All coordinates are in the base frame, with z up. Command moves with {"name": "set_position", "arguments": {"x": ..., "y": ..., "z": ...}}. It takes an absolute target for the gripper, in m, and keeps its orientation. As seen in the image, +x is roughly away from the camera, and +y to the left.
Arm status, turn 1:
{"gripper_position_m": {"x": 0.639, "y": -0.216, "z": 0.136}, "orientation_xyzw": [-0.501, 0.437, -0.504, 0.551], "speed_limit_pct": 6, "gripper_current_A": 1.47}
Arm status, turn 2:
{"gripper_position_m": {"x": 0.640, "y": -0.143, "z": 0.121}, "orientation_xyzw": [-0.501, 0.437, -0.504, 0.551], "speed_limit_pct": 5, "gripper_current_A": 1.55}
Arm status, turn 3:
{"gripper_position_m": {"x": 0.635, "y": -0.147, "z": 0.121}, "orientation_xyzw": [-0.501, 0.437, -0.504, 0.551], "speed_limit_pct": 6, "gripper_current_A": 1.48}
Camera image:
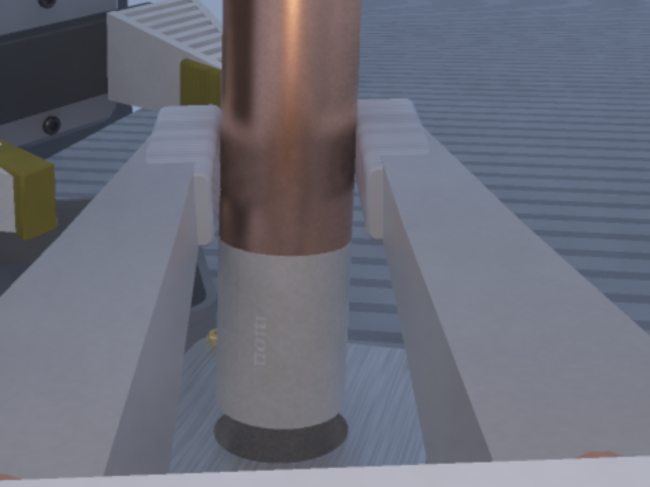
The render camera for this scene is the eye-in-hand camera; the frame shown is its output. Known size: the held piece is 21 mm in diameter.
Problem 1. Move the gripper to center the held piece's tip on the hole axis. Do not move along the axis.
{"name": "set_position", "arguments": {"x": 0.630, "y": -0.148, "z": 0.121}}
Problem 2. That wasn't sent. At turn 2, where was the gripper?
{"x": 0.640, "y": -0.143, "z": 0.121}
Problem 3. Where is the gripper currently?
{"x": 0.635, "y": -0.147, "z": 0.121}
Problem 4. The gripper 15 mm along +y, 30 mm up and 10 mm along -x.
{"name": "set_position", "arguments": {"x": 0.625, "y": -0.132, "z": 0.151}}
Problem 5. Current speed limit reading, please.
6%
